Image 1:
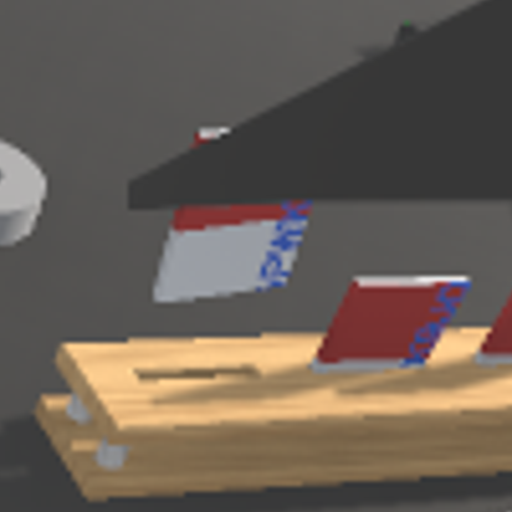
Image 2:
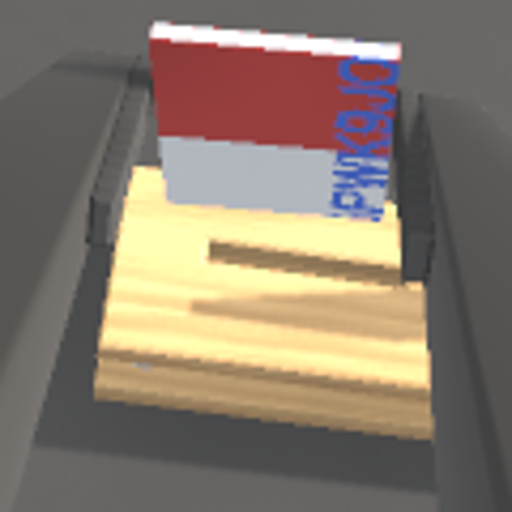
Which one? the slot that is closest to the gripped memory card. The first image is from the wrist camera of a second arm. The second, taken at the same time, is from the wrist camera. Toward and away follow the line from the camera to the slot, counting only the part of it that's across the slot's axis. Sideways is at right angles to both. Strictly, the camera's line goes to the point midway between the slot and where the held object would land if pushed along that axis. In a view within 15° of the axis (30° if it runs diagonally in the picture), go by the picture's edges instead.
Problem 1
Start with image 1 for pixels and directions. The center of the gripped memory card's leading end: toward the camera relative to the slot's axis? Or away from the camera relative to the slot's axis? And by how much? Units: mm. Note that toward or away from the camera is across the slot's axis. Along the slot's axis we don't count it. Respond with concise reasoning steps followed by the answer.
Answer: Image 1: bottom at (218, 291), slot at (197, 372)
Image 2: bottom at (275, 205), slot at (307, 263)
Let g be the gap along the axis, d the offset away from image 1's camera, and s the offset to the right in image 1
s ≈ -2.2 mm
In image 1 it looks 14.0 mm out along the axis: 0.85 g + 0.53 d = 14.0
In image 2 it looks -5.3 mm across the axis (right is positive): 0.51 d + 0.86 s = -5.3
Solving: g = 20.6 mm, d = -6.7 mm
So: toward, 6.7 mm
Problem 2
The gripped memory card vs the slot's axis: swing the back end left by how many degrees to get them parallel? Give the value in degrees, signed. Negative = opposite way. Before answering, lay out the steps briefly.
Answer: Bottom at (218, 291)
10 mm back along its center line: (233, 243)
If it were straight, that would be at (240, 243)
The difference has a component of 6.6 px left
At about 6.15 px/mm, that's 6.6 / 6.15 = 1.1 mm
Its back end leans asin(1.1 / 10) = 6° that way, so its bottom points right
So: -6
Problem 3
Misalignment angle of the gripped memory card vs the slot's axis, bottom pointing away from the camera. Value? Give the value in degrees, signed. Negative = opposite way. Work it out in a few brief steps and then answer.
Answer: Bottom at (218, 291)
10 mm back along its center line: (233, 243)
If it were straight, that would be at (240, 243)
The difference has a component of 1.8 px toward the camera
At about 2.87 px/mm, that's 1.8 / 2.87 = 0.6 mm
Its back end leans asin(0.6 / 10) = 3° that way, so its bottom points away from the camera
So: 3
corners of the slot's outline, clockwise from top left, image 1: (134, 370), (251, 364), (258, 373), (140, 379)
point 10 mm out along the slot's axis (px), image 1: (216, 328)
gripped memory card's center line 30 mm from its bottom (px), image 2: (275, 53)
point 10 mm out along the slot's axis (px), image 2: (318, 226)
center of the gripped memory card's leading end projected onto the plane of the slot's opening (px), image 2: (255, 283)
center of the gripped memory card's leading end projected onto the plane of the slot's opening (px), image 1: (176, 385)
